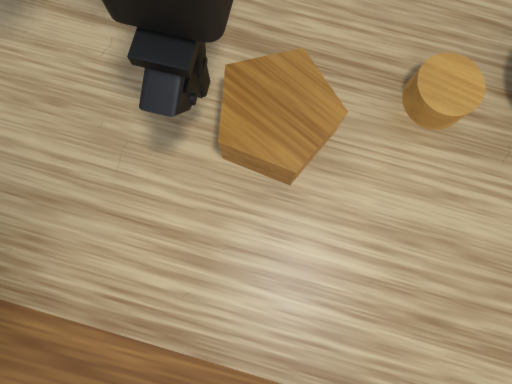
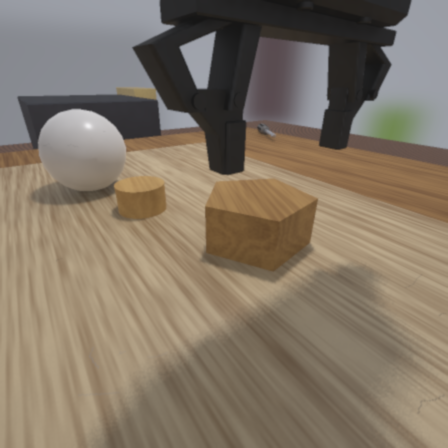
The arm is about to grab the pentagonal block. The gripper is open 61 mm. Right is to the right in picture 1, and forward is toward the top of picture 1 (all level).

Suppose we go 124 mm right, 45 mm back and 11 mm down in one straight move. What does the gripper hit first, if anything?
Nothing
